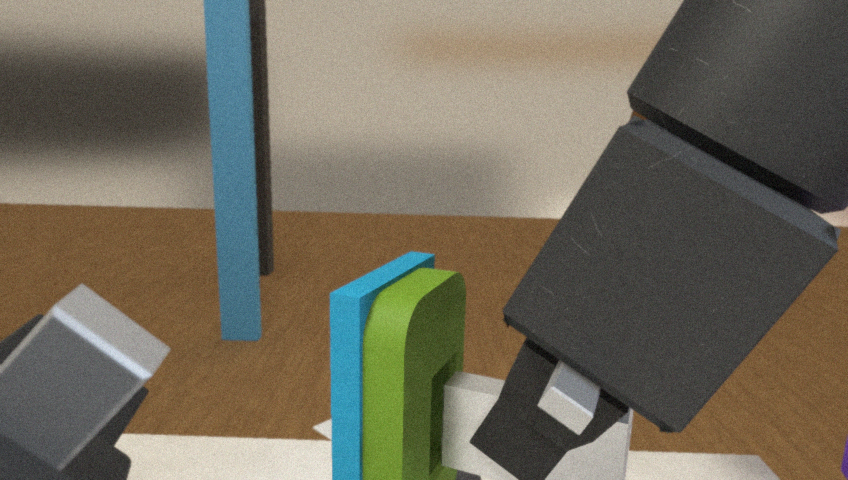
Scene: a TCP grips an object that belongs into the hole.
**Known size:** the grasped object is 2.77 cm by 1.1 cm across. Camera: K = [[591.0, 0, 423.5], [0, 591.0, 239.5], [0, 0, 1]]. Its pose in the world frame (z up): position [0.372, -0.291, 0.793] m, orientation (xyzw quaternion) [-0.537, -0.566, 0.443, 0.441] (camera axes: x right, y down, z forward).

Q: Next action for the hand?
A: Shift the object 2.8 mm away from the viewer. Then slide it straight in.
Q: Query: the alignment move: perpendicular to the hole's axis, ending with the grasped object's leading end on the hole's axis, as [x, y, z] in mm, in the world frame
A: [-1.8, 0.7, -2.3]
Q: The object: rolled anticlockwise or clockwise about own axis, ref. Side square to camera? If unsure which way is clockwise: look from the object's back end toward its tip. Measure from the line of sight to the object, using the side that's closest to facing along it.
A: Anticlockwise
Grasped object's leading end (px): (447, 417)
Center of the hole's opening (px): (442, 419)
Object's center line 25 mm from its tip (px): (523, 435)
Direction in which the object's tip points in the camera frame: [-0.92, -0.11, 0.37]
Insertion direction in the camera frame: [-0.92, -0.11, 0.37]
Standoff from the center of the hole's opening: 2.1 mm
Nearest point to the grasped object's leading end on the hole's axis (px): (448, 420)
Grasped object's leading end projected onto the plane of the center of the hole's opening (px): (440, 415)
